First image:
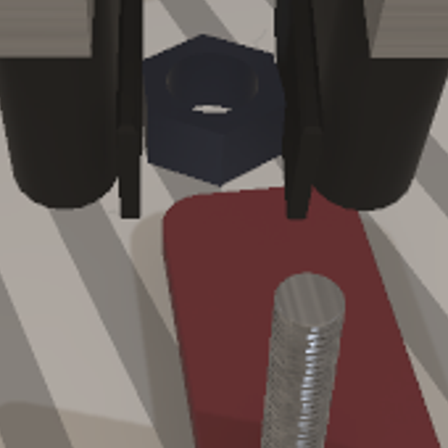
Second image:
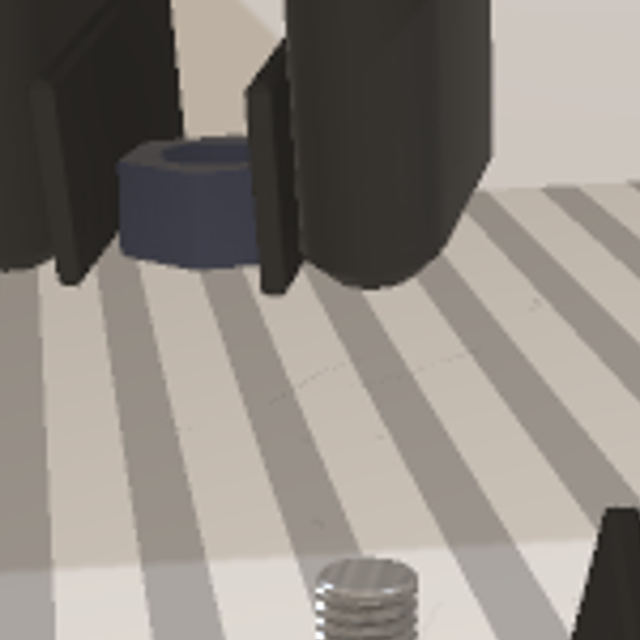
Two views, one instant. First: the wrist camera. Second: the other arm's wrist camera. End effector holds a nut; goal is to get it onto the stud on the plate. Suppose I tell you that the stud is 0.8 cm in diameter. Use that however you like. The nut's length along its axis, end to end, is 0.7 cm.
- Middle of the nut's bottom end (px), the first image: [209, 135]
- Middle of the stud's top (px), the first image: [310, 298]
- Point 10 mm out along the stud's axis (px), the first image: [317, 236]
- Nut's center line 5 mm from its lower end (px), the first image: [211, 96]
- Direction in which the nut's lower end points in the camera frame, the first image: [-0.01, 0.75, 0.66]
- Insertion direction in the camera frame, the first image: [0.01, 0.75, 0.66]
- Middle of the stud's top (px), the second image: [367, 573]
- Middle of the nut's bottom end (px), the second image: [217, 248]
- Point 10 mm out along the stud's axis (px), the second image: [368, 447]
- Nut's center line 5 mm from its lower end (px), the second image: [217, 178]
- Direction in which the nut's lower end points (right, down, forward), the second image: [0.03, 0.88, 0.47]
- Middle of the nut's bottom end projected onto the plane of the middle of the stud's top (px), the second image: [224, 559]
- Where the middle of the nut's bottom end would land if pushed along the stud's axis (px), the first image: [204, 295]
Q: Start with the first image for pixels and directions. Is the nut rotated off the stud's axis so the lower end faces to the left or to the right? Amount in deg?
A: Left, 1 degree
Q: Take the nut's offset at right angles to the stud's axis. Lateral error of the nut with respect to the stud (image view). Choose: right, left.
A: Left
